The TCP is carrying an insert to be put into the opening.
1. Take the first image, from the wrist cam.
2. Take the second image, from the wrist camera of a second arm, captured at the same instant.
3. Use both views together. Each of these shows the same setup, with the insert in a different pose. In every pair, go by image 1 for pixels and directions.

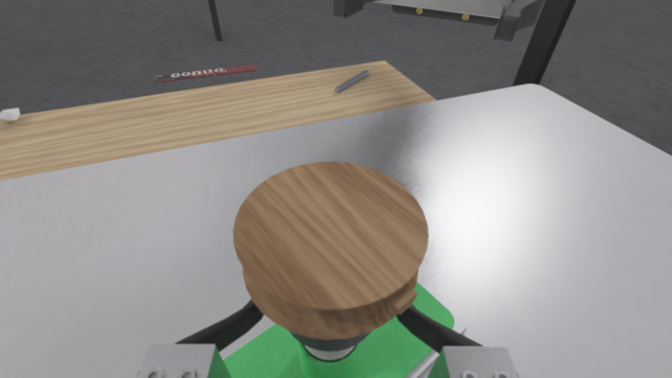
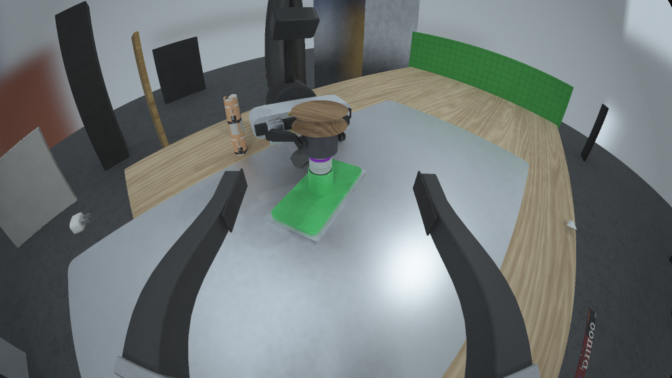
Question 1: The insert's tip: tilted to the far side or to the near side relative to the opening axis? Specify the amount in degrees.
0°
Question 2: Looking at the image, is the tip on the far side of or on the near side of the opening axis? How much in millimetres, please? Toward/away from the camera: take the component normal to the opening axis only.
0.0 mm
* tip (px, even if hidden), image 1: (329, 330)
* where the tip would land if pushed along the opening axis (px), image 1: (329, 331)

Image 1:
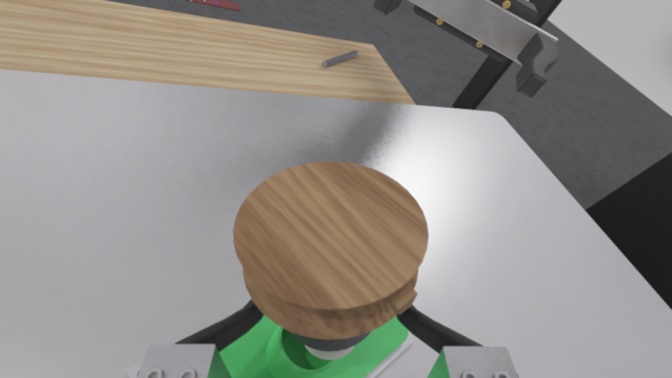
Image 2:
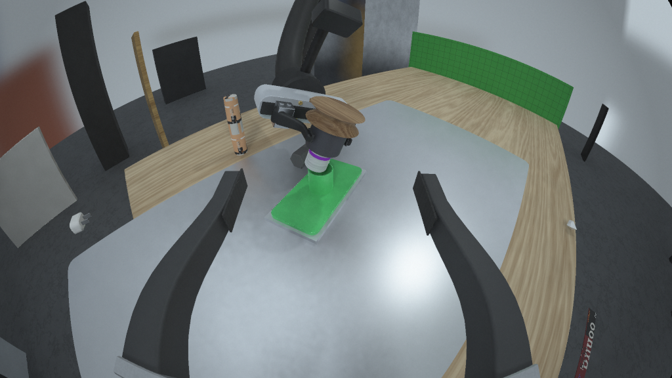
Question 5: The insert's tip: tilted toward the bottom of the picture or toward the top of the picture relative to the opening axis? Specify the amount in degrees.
7° down
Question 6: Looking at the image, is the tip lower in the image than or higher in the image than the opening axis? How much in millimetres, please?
1.2 mm higher
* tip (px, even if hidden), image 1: (329, 330)
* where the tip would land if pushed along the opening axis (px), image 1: (325, 335)

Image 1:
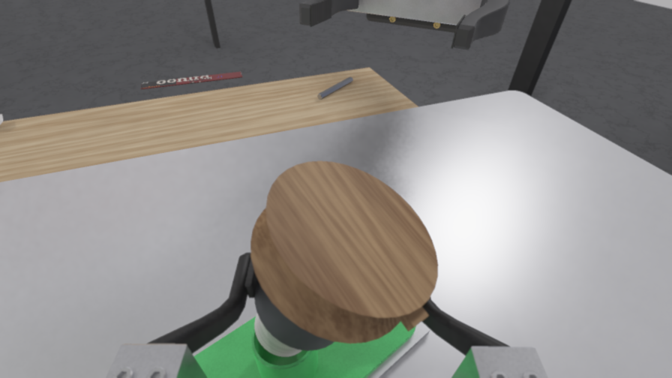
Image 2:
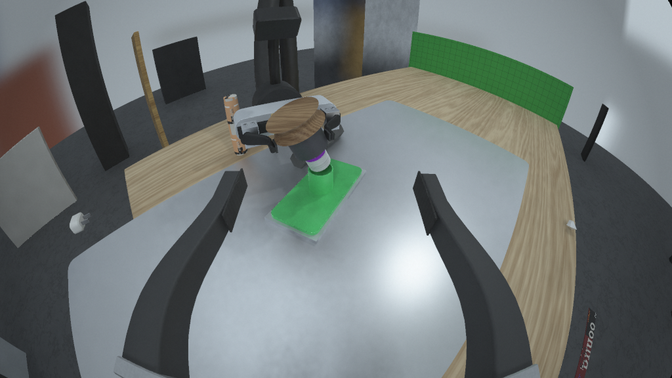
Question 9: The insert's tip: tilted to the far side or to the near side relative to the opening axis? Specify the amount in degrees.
8° to the far side
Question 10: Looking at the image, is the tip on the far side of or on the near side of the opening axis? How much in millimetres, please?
0.1 mm to the far side
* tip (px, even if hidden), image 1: (282, 327)
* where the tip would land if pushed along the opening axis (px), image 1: (284, 334)

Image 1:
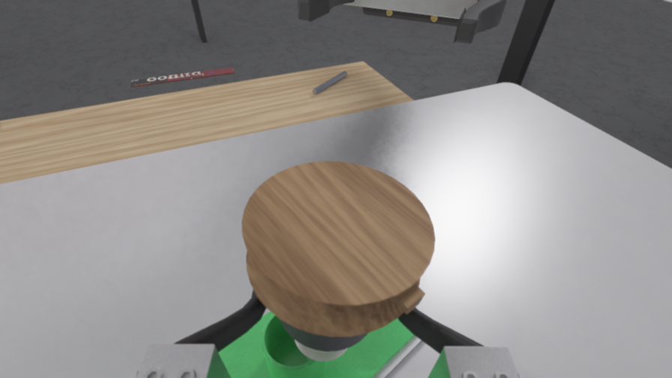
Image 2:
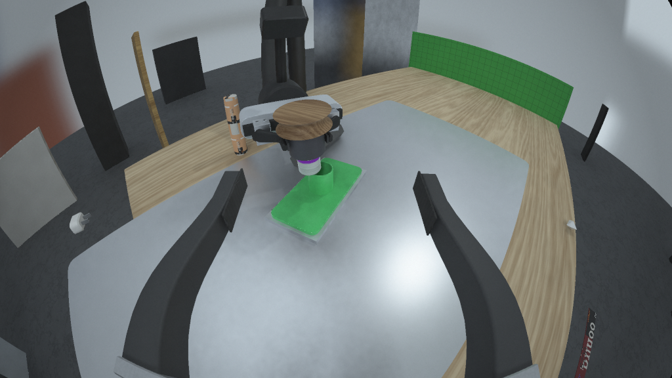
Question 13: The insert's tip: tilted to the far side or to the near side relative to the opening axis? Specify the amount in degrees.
1° to the near side
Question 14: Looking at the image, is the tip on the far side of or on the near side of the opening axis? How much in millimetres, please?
1.8 mm to the near side
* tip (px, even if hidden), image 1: (322, 332)
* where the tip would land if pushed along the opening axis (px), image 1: (322, 335)

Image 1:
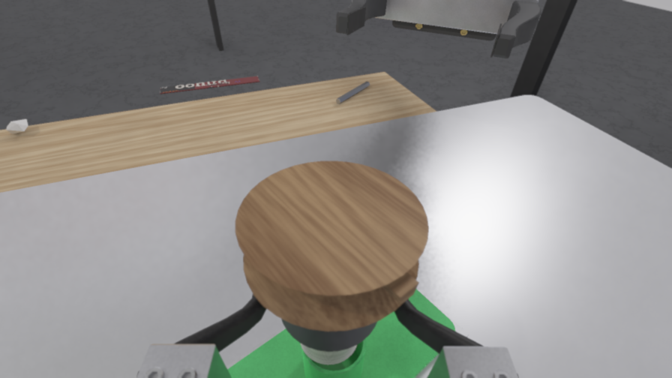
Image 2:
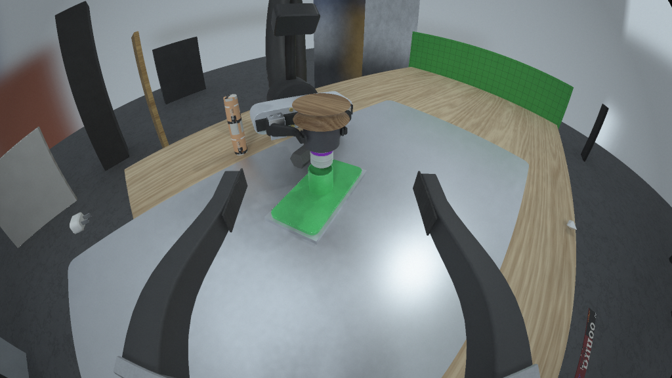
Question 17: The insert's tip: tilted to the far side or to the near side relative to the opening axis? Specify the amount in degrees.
2° to the near side
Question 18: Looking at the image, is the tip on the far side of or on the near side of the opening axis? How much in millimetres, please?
1.8 mm to the near side
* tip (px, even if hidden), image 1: (328, 335)
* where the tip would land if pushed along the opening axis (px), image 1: (328, 343)

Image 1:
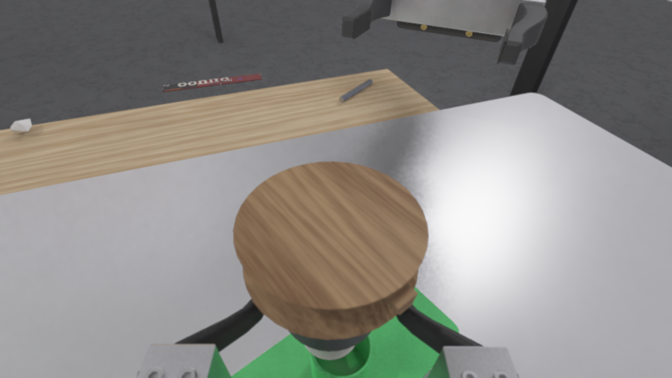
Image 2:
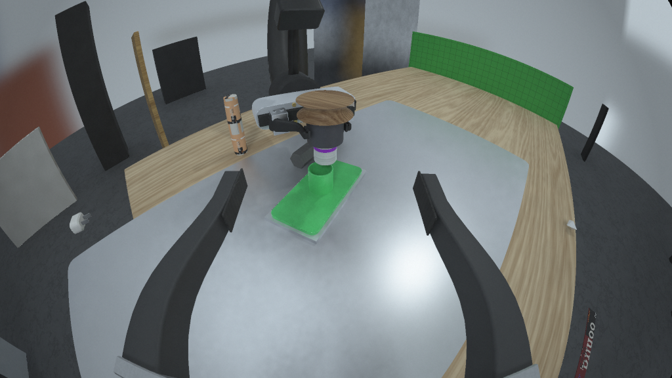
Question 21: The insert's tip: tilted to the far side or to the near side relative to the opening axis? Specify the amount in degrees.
0°
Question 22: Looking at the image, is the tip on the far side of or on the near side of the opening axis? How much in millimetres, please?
0.9 mm to the far side
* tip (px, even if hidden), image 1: (329, 330)
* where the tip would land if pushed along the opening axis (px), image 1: (329, 342)
